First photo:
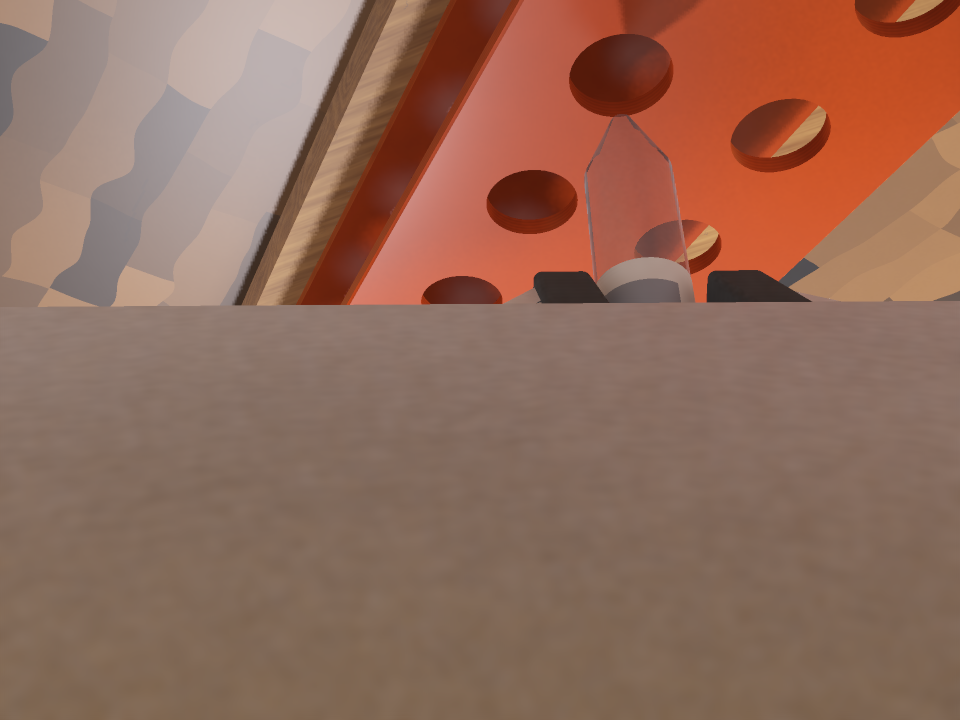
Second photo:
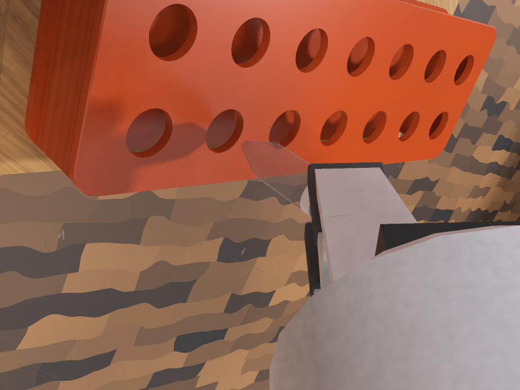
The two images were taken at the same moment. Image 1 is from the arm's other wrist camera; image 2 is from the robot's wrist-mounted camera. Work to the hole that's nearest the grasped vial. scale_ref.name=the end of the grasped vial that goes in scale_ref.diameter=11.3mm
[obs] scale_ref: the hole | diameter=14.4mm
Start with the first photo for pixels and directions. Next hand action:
It's lined up and straight, so push it straight in.
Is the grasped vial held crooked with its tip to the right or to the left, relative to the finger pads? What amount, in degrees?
0°
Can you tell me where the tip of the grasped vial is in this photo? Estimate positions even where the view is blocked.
[621, 122]
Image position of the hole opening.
[621, 77]
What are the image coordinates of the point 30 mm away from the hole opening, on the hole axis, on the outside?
[643, 239]
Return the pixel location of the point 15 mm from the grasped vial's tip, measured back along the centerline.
[631, 203]
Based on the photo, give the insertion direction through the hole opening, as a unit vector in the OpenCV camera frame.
[-0.01, -0.81, 0.58]
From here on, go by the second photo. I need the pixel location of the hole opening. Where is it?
[225, 131]
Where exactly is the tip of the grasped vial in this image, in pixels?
[244, 145]
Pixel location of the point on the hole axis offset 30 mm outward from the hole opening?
[294, 179]
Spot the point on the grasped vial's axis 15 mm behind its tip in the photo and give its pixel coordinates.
[279, 168]
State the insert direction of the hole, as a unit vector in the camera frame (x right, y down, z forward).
[-0.66, -0.49, 0.57]
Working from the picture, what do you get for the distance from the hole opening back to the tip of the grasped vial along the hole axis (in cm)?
0.84
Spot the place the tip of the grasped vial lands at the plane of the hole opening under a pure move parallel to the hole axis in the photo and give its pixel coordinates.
[226, 132]
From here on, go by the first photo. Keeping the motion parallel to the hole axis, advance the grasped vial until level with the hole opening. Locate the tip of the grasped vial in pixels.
[615, 80]
